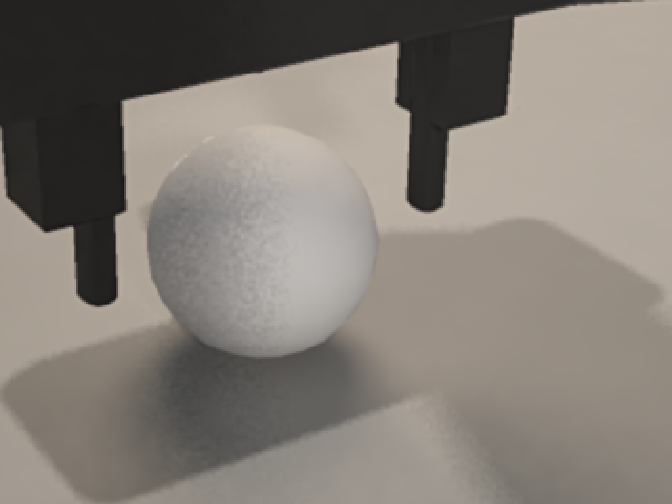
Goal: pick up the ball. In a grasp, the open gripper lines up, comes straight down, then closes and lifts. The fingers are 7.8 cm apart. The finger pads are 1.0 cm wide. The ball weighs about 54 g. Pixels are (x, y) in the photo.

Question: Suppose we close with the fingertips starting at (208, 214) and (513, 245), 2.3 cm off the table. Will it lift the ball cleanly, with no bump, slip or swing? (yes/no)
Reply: no
